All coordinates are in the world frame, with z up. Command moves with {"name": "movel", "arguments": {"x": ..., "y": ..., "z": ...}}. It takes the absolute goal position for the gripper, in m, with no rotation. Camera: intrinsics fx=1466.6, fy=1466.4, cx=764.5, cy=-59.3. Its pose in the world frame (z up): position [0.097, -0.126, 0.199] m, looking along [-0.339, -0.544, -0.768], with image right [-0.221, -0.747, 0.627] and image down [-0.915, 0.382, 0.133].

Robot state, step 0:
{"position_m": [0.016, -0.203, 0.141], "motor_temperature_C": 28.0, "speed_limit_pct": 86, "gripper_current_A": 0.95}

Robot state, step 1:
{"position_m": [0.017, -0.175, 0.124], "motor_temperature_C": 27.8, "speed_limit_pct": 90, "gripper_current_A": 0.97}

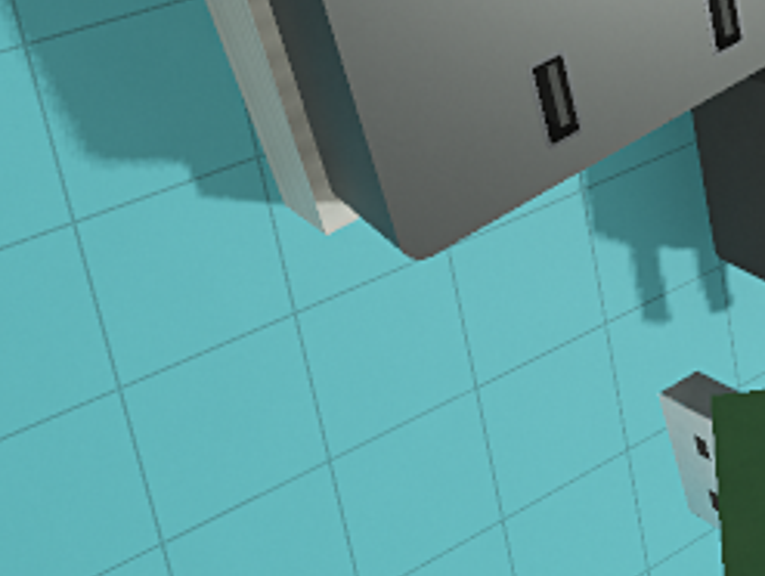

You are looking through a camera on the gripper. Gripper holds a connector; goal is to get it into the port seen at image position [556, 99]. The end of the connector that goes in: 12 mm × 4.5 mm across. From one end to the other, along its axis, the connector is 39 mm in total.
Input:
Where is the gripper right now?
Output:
[0.017, -0.175, 0.124]

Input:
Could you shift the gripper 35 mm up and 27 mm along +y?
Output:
{"name": "movel", "arguments": {"x": 0.017, "y": -0.148, "z": 0.159}}

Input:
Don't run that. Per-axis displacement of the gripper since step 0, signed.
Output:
[0.001, 0.028, -0.017]
